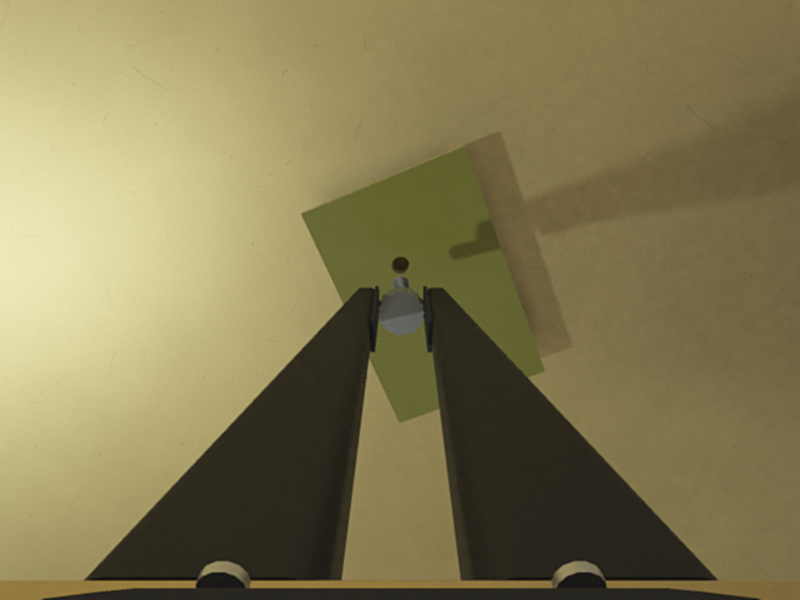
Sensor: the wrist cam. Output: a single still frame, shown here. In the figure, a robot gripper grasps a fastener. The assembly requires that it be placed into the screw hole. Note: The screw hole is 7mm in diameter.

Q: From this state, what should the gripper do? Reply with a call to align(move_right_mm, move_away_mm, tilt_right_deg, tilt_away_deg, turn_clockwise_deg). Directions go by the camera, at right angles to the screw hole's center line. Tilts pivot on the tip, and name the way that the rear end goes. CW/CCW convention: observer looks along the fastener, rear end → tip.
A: align(-0.1, -0.2, 0, 0, 0)
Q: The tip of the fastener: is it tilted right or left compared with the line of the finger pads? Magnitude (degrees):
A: 0°
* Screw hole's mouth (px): (401, 265)
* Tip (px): (401, 283)
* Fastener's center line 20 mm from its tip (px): (401, 302)
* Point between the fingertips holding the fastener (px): (401, 298)
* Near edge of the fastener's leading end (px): (401, 276)
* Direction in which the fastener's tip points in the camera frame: [0.00, -0.33, 0.95]
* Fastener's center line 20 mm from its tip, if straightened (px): (401, 302)
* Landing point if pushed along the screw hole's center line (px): (401, 266)
